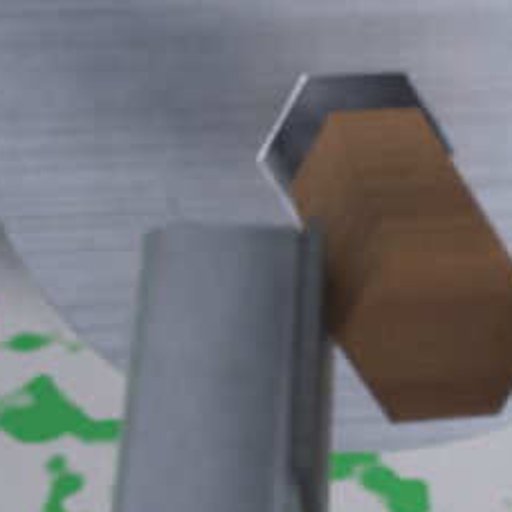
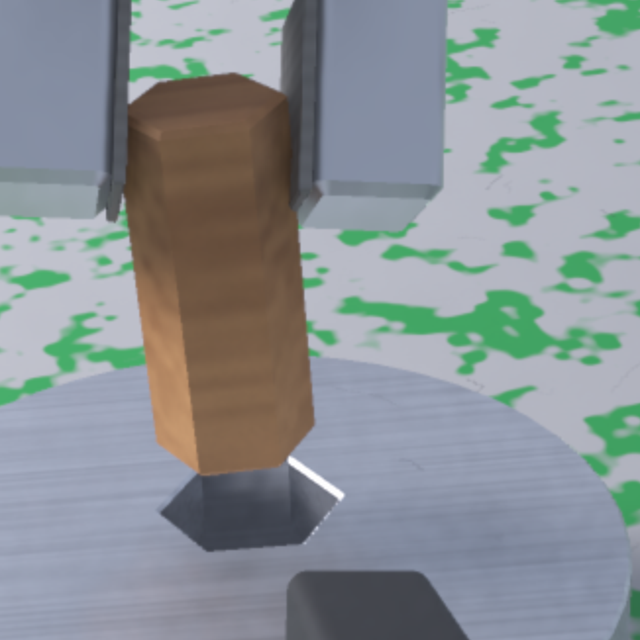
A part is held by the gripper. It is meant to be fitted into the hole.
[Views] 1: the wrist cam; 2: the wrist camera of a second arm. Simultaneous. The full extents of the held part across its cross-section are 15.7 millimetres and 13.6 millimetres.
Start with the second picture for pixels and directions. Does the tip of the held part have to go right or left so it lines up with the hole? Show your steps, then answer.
Tip at (236, 439), hole at (249, 502)
Gap along the axis ≈ 7.6 mm
Pushed straight in, it lands at (240, 503)
Its miss has a component of 8.9 px left
Scale that way ≈ 9.93 px/mm
Offset = 8.9 / 9.93 = 0.9 mm
Final answer: Right

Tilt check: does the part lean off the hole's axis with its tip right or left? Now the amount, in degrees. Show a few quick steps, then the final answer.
Tip at (236, 439)
30 mm back along its center line: (205, 158)
If it were straight, that would be at (217, 157)
The difference has a component of 11.6 px left
At about 11.0 px/mm, that's 11.6 / 11.0 = 1.1 mm
Its tail end leans asin(1.1 / 30) = 2° that way, so its tip points right
Final answer: 2° right
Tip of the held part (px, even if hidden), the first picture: (375, 180)
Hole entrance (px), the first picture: (357, 156)
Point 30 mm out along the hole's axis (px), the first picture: (394, 269)
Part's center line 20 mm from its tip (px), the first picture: (411, 258)
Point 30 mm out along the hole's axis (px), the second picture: (232, 232)
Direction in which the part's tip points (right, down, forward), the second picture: [0.13, 0.85, 0.52]
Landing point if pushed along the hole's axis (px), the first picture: (366, 156)
